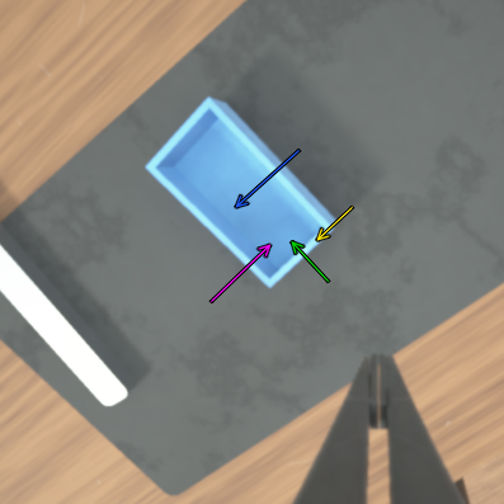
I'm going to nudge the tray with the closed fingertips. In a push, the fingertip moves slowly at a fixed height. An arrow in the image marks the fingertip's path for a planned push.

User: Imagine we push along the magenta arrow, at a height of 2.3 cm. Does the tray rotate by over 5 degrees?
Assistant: Yes.
